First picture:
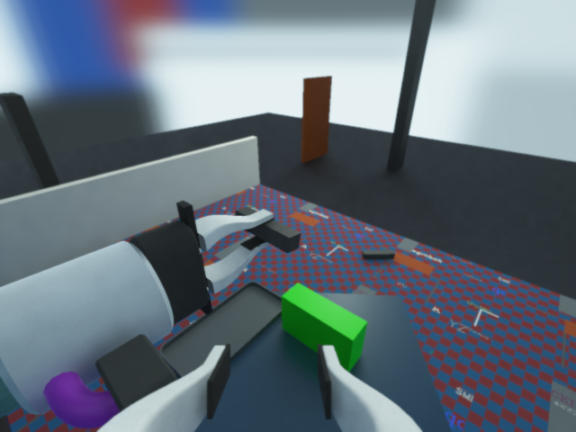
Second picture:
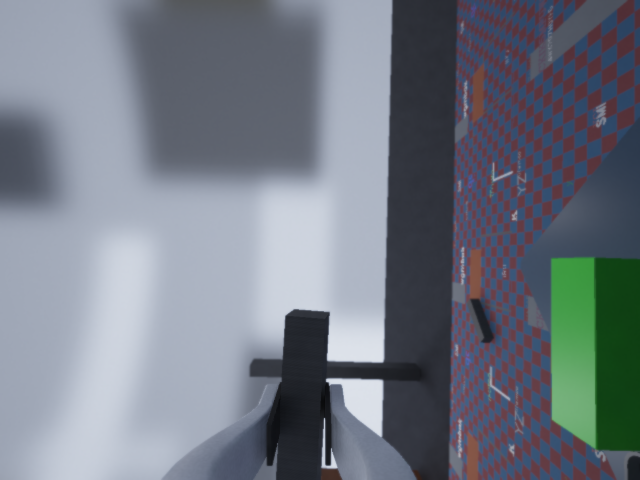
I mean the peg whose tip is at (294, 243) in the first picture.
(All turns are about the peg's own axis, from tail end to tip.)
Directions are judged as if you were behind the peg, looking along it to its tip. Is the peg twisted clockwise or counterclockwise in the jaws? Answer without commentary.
Counterclockwise
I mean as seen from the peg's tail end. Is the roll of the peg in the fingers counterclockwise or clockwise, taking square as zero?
Counterclockwise
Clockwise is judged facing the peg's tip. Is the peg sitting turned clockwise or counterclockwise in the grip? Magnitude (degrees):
Clockwise, 8.0 degrees
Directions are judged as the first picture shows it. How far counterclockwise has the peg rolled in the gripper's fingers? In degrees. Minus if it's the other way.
-8.0
